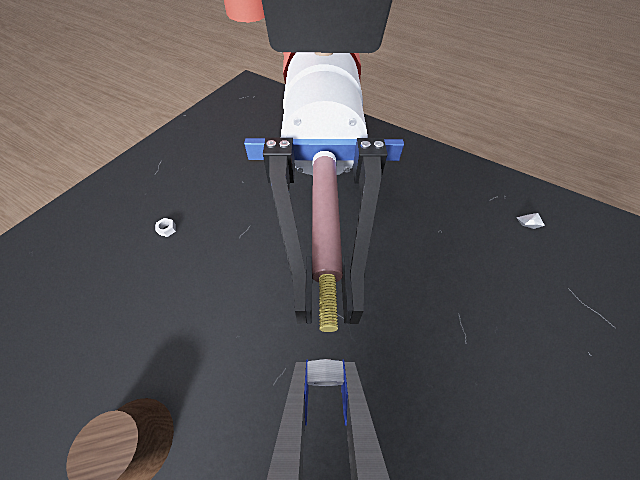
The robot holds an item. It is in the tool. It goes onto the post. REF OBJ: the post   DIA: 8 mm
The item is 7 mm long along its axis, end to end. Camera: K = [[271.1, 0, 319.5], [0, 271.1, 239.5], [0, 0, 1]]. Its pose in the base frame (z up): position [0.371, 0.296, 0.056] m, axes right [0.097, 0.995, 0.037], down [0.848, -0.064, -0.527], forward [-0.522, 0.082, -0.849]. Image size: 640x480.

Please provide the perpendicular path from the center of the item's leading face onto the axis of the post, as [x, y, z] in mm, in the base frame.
[0.5, 2.0, -4.8]
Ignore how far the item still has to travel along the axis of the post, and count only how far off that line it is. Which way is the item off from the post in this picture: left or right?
left
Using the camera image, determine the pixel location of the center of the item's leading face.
(325, 363)
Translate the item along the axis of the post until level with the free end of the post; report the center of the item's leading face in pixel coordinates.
(324, 325)
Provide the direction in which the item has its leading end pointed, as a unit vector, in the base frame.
[-0.99, 0.10, -0.06]
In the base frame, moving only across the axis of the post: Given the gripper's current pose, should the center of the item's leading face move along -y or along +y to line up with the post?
+y
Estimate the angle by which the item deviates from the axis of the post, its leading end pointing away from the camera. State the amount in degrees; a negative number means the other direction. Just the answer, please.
0
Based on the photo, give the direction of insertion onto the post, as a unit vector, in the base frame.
[-0.99, 0.09, -0.06]
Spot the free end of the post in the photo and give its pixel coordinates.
(328, 329)
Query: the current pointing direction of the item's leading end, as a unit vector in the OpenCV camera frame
[0.00, -0.82, 0.58]
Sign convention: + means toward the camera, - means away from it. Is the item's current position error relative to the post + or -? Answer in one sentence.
The error is +.
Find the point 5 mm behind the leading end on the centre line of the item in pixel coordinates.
(325, 377)
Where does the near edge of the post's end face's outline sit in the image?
(328, 326)
